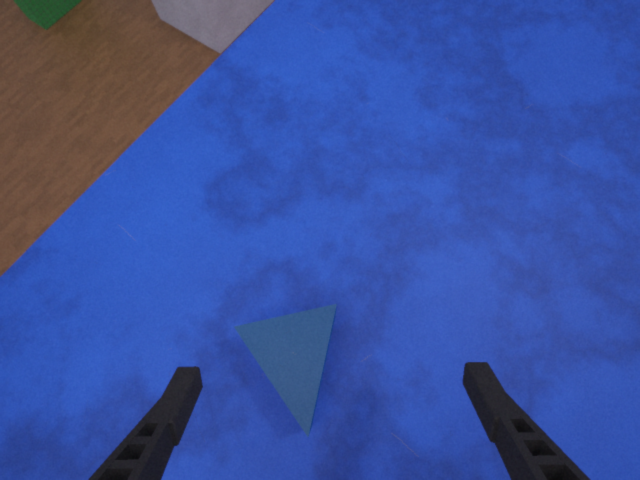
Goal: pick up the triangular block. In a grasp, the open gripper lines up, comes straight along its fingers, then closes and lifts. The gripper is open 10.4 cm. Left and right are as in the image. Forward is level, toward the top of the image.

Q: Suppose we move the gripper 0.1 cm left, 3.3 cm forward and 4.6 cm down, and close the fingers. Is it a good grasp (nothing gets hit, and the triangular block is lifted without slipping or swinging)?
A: Yes

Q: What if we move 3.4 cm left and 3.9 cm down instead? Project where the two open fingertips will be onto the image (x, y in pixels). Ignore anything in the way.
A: (159, 376) and (368, 373)

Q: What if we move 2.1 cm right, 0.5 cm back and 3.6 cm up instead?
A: (231, 393) and (573, 388)

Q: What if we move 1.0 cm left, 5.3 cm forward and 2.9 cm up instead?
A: (165, 228) and (443, 222)
